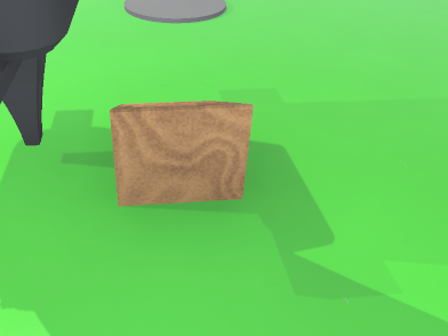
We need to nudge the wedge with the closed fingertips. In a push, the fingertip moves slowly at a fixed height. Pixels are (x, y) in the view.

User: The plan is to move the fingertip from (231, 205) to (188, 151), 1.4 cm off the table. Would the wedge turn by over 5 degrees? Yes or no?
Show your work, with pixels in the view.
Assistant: In the view, it goes mostly up.
The center of mass is at (175, 134).
The push's line passes through the center of mass.
Pushing up, through the center of mass, slides it with almost no turn.
Answer: No
